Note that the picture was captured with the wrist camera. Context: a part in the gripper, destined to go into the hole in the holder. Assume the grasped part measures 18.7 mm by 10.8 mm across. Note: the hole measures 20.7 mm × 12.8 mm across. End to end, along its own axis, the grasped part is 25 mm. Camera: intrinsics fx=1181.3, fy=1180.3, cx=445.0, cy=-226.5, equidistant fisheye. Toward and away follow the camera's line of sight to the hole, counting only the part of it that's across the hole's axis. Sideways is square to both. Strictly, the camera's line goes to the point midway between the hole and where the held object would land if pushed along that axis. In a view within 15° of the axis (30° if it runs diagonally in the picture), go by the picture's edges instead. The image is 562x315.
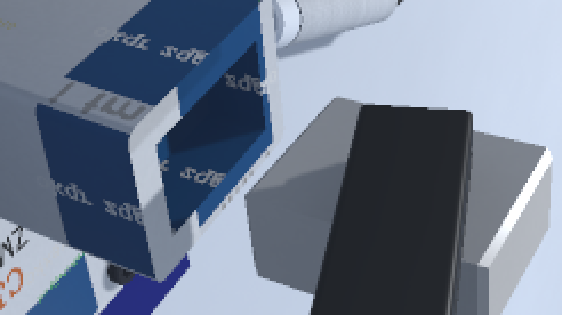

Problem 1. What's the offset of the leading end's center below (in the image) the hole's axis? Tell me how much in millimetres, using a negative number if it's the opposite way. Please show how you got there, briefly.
Leading end at x=291, y=182, hole at x=215, y=136
Gap along the axis ≈ 10.7 mm
Pushed straight in, it lands at x=204, y=155
Its miss has a component of 21.6 px toward the bottom of the picture
Scale that way ≈ 9.04 px/mm
Offset = 21.6 / 9.04 = 2.4 mm
Answer: 2.4
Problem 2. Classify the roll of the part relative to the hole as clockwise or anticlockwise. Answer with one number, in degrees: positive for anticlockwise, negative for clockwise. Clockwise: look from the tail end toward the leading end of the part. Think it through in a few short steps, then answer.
Across its leading end, its midline runs from x=288, y=147 to x=295, y=215
Matched to the hole, that would run from x=287, y=148 to x=296, y=214
So it's rolled about 1° clockwise
Answer: -1
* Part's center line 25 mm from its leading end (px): x=517, y=245
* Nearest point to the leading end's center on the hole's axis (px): x=301, y=162
